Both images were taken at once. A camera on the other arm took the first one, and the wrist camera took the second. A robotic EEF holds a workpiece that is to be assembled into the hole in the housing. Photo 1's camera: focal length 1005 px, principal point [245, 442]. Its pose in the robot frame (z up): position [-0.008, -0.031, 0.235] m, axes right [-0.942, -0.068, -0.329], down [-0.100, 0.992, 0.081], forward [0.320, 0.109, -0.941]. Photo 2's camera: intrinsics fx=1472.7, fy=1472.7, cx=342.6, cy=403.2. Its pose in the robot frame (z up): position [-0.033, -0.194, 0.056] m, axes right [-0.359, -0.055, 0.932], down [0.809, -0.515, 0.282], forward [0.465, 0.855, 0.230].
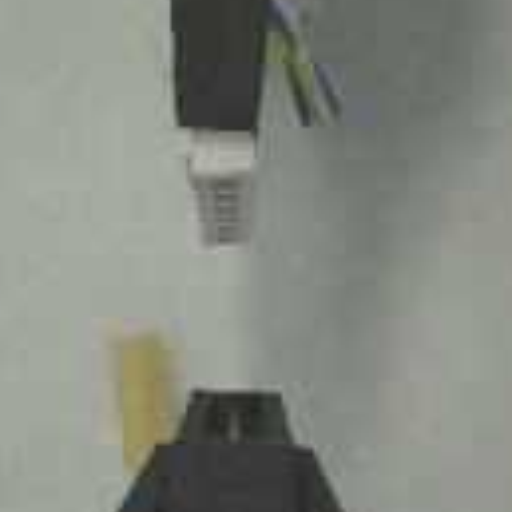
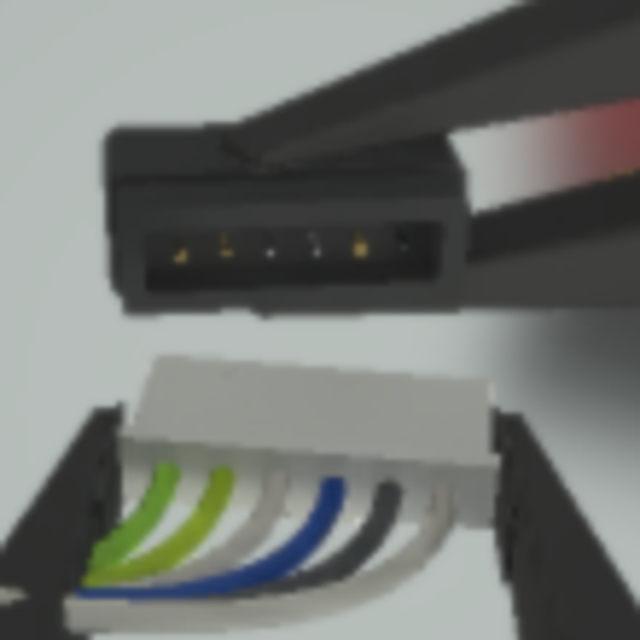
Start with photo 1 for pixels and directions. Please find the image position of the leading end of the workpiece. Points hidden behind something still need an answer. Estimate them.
[226, 214]
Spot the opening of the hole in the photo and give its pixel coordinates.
[235, 413]
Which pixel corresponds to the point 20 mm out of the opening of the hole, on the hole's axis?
[240, 282]
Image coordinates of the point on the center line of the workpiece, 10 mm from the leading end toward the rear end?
[222, 148]
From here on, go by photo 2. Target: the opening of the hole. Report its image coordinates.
[295, 257]
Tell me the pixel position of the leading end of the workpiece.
[322, 394]
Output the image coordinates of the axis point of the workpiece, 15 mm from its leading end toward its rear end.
[307, 479]
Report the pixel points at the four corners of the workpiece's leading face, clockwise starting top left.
[153, 352], [494, 378], [487, 436], [157, 410]
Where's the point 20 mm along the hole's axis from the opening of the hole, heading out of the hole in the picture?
[314, 333]
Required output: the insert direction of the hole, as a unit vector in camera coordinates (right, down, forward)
[-0.14, -0.54, 0.83]
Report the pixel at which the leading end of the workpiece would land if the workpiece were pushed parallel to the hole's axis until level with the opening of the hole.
[292, 273]
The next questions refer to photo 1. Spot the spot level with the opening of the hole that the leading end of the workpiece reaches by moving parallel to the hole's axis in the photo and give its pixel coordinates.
[220, 412]
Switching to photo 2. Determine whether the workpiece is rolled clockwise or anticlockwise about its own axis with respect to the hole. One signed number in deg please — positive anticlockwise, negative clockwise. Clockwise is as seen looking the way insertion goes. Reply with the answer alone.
0
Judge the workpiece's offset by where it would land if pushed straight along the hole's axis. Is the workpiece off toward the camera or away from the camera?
away from the camera
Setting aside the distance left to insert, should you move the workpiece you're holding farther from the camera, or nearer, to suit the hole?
Nearer
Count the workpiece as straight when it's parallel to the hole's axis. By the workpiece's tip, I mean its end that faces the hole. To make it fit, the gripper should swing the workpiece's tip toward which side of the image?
Left
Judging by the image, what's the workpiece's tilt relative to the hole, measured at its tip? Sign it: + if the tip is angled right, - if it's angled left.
15°
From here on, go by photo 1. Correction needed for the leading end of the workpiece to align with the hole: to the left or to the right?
right
